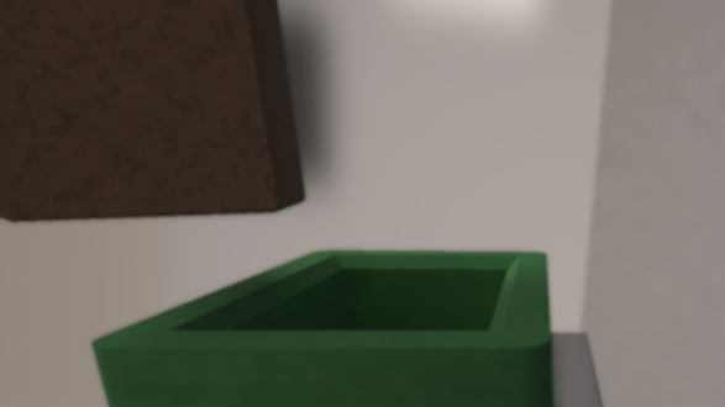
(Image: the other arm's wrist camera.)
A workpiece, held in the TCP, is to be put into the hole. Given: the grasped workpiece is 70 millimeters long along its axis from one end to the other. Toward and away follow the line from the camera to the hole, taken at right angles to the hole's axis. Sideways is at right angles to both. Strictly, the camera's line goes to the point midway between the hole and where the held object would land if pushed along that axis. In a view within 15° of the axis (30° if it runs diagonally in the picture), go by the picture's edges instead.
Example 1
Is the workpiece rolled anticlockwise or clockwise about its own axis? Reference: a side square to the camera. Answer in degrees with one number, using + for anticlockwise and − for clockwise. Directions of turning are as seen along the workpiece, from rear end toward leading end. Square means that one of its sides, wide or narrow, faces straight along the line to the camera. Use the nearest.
-14

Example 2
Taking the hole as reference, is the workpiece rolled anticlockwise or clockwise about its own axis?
anticlockwise

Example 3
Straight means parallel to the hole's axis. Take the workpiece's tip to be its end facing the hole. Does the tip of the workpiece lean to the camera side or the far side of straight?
It leans to the camera side, by 2°.

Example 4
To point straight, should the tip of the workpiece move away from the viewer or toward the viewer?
away
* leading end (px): (197, 209)
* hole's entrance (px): (395, 282)
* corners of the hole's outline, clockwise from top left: (203, 323), (342, 256), (507, 258), (484, 324)
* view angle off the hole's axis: 77°
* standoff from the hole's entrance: 10.1 mm
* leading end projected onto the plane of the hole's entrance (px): (212, 292)
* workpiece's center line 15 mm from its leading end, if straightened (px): (170, 71)
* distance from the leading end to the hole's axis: 21.6 mm
